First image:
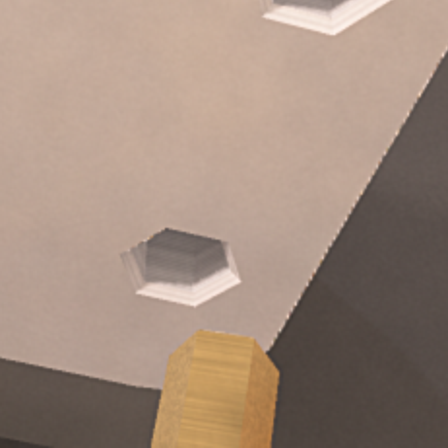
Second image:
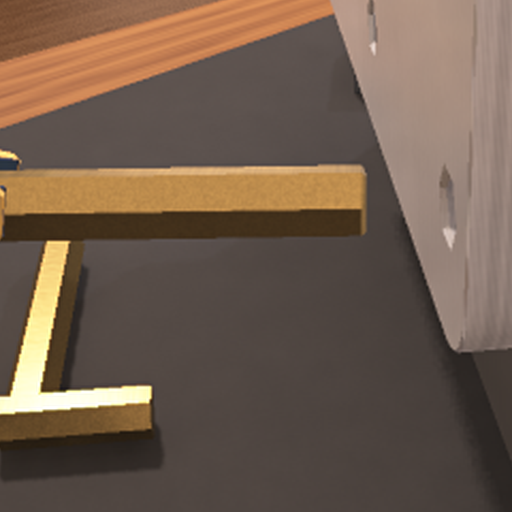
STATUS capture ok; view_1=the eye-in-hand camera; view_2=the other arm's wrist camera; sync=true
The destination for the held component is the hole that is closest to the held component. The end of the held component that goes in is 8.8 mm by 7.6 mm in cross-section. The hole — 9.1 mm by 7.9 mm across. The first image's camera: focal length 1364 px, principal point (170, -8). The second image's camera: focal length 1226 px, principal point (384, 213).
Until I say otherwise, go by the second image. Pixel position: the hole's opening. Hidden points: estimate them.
(447, 206)
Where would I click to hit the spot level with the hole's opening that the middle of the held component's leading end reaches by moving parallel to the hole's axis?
(453, 193)
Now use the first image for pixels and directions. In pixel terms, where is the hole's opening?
(180, 268)
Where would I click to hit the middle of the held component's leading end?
(224, 358)
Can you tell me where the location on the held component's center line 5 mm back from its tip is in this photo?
(216, 412)
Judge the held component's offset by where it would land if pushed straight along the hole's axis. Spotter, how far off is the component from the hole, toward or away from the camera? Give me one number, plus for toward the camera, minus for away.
+2.4 mm
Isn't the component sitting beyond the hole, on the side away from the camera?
No
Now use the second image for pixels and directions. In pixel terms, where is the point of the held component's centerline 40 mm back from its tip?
(24, 205)
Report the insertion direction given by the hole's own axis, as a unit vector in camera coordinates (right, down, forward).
[0.99, -0.07, 0.13]
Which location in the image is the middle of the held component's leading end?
(365, 200)
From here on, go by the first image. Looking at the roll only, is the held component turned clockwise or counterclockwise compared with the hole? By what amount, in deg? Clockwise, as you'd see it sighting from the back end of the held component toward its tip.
Counterclockwise, 15.6 deg
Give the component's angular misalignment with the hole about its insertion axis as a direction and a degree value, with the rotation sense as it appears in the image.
anticlockwise 15.6 deg
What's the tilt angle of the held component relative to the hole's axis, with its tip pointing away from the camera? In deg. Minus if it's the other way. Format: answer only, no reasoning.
2.0
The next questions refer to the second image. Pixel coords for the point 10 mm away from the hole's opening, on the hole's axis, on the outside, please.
(366, 212)
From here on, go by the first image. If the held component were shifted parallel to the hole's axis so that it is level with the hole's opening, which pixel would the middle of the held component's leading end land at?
(227, 252)
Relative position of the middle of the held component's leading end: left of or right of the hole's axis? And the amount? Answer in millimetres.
Right, 3.9 mm
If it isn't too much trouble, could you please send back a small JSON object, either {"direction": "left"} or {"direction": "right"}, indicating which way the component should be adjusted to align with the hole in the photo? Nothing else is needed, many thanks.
{"direction": "left"}
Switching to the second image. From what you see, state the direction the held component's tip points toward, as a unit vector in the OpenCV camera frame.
[1.00, -0.02, 0.03]
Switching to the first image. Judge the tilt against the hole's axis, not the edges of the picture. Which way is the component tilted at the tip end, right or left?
Right
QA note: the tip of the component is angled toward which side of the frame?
Right
